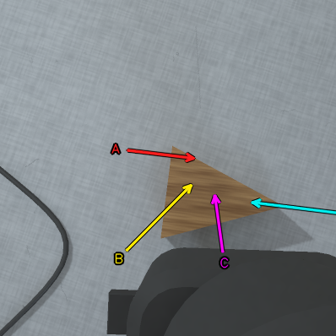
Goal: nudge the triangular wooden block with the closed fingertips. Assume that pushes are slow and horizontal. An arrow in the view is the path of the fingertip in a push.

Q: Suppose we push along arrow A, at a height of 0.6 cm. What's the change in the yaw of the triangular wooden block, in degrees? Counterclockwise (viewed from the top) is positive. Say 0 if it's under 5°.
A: -28
